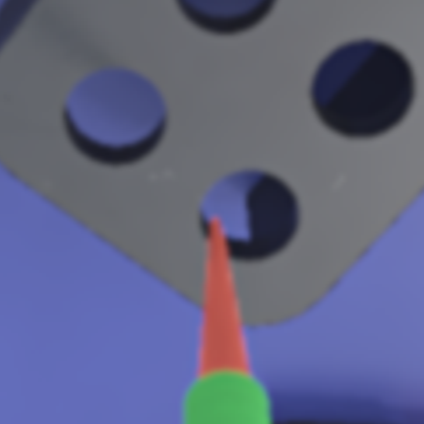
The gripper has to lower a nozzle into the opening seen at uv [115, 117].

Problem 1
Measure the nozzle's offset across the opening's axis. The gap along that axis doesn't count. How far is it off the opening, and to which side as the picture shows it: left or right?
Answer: 12.5 mm to the right
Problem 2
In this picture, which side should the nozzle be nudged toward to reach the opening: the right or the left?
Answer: It should be nudged toward the left.
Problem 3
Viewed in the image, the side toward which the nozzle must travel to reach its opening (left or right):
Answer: Left
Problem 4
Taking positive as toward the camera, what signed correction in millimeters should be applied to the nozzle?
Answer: +4.6 mm
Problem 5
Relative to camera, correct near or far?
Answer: Near
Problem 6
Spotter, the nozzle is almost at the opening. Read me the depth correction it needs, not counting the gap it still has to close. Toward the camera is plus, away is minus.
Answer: +4.6 mm
